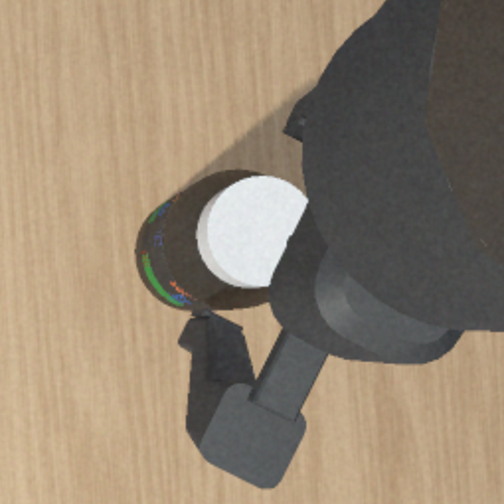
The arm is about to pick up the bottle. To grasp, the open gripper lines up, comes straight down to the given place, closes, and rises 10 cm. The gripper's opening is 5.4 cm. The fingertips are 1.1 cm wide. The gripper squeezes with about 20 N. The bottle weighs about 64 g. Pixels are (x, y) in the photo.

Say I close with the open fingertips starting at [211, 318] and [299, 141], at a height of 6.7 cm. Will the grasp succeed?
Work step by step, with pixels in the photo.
Way in: clear.
The fingers overlap it by 2.2 cm from their tips.
Width at the pads: 3.3 cm
Once gripped, the pads press on it about 25° from head-on.
Weight: about 64 g
Center of mass: [220, 244], 0.2 cm horizontally from the middle of where it's gripped
The pads can hold that.
Answer: Yes
